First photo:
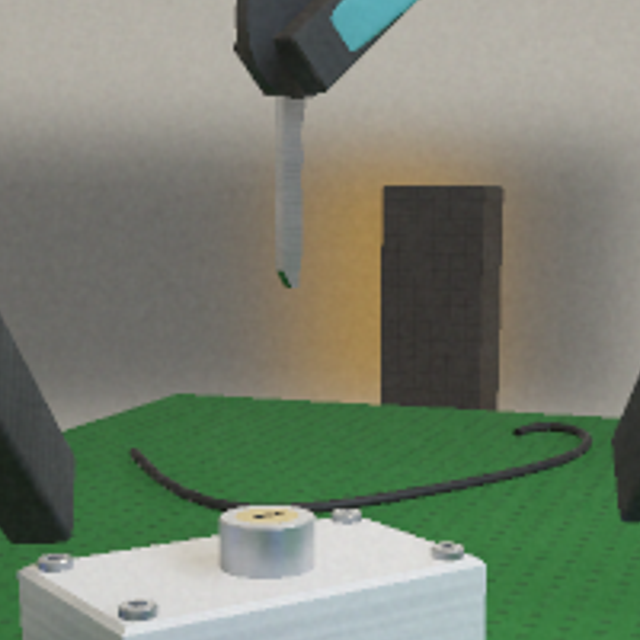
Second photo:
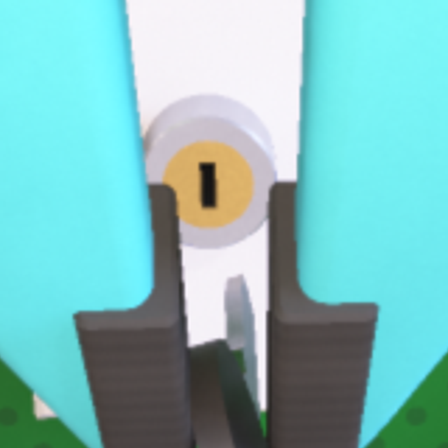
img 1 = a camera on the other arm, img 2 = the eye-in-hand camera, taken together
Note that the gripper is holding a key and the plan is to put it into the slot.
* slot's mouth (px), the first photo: (267, 515)
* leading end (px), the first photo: (291, 287)
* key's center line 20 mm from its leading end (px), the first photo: (291, 174)
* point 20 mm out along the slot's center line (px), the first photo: (265, 412)
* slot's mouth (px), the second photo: (208, 185)
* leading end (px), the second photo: (237, 283)
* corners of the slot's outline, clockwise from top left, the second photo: (199, 161), (215, 161), (217, 207), (201, 208)
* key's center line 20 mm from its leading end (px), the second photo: (240, 359)
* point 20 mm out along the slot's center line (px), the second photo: (209, 241)
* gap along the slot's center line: 43.3 mm
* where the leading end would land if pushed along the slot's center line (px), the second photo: (230, 153)
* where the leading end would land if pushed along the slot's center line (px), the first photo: (294, 516)
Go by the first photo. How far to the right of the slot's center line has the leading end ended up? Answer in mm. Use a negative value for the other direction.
5.2
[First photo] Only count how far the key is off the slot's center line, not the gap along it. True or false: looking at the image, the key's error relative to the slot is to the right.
True
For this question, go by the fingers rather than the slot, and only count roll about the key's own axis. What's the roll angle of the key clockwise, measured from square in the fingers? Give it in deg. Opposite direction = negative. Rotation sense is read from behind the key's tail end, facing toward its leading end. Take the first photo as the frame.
-16
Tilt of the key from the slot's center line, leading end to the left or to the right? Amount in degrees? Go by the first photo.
1 degree left
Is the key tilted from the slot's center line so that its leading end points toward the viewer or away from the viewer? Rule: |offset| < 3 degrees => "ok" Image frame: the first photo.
ok
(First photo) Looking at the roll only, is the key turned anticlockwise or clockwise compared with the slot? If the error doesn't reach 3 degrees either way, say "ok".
anticlockwise
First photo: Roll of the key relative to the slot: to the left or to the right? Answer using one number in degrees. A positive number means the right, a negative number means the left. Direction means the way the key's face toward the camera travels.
16
